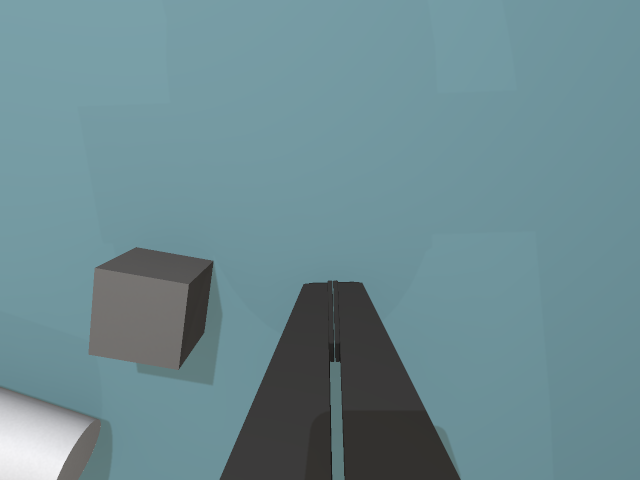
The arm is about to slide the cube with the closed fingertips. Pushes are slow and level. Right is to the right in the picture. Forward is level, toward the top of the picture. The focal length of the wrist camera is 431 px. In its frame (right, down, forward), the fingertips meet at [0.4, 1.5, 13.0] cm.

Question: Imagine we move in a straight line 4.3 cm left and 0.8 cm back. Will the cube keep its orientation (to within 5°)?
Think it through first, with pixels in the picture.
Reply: The push goes from [332, 291] to [192, 314].
In the picture, it goes mostly left.
The center of mass is at [155, 304]. Projected to the push's height, it's at [165, 295].
The push's line passes below the center of mass.
Pushing left, below the center of mass, turns it clockwise.
Answer: No
